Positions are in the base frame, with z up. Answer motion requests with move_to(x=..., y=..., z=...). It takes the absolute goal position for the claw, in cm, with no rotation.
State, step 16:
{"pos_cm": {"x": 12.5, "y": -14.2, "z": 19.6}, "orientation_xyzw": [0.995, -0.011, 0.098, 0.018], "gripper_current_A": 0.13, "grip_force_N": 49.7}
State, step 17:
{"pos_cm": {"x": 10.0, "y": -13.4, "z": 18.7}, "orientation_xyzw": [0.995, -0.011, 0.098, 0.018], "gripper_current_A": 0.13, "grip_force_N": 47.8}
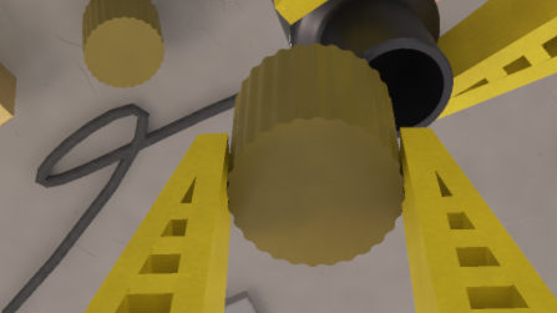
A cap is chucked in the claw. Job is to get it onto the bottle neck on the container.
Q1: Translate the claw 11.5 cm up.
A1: move_to(x=10.0, y=-13.4, z=30.2)

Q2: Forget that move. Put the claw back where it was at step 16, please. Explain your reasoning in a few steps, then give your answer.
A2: Now at {"x": 10.0, "y": -13.4, "z": 18.7}
Move by {"x": 2.5, "y": -0.8, "z": 0.9}
x: 10.0 + 2.5 = 12.5
y: -13.4 - 0.8 = -14.2
z: 18.7 + 0.9 = 19.6
Final answer: move_to(x=12.5, y=-14.2, z=19.6)
